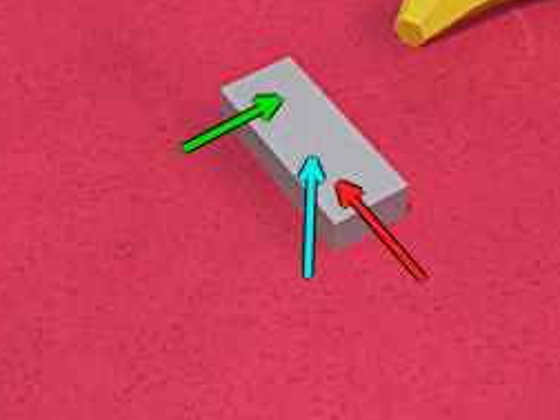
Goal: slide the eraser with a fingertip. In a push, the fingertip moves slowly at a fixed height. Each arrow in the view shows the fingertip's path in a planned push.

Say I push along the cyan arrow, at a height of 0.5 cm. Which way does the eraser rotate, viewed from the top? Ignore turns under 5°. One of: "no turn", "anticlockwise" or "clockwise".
anticlockwise
